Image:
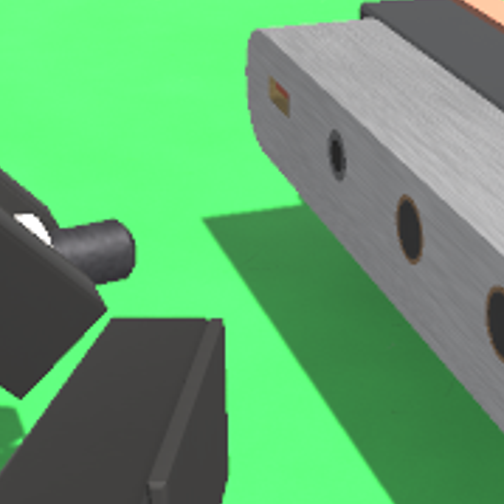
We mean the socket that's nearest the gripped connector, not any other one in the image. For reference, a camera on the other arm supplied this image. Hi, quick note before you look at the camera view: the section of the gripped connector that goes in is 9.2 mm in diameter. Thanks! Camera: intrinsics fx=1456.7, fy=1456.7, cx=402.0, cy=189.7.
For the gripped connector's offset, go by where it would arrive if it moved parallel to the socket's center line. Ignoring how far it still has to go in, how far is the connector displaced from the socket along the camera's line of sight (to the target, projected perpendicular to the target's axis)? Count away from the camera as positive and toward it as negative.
+3 mm

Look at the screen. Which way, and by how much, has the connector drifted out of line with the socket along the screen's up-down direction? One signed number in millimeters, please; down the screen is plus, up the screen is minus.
-3 mm

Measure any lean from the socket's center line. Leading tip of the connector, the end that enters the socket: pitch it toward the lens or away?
Toward the lens
